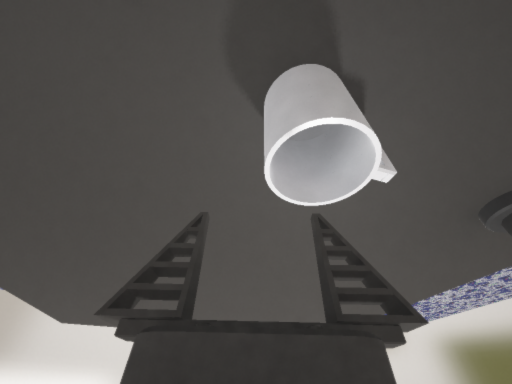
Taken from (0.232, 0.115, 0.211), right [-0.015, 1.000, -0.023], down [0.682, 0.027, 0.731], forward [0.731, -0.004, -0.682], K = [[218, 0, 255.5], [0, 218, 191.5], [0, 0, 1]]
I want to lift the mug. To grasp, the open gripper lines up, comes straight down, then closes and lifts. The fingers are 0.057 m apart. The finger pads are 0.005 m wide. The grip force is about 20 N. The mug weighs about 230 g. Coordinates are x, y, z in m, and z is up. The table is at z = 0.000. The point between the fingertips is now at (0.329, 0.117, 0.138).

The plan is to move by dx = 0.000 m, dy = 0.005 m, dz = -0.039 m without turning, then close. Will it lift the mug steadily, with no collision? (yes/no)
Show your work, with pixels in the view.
Open fingertips: (225, 168) and (309, 169)
Their height above the table: 0.099 m
Way in: clear.
Between the pads: nothing. They close 0.005 m short of it.
Answer: no

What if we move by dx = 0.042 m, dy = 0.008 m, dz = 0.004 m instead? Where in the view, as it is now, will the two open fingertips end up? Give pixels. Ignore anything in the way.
(228, 256) and (312, 257)

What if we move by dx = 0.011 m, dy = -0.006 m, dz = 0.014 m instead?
(197, 247) and (301, 249)

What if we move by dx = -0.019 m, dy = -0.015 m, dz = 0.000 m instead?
(173, 190) and (289, 191)

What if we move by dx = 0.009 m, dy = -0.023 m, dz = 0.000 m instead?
(171, 222) and (268, 223)

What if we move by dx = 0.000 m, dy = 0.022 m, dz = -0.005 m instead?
(248, 209) and (348, 210)

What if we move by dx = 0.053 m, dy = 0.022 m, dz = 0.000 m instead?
(248, 259) and (326, 260)

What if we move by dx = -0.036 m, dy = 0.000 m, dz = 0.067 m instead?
(135, 356) and (389, 363)

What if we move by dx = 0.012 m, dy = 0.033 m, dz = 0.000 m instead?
(266, 228) and (362, 229)
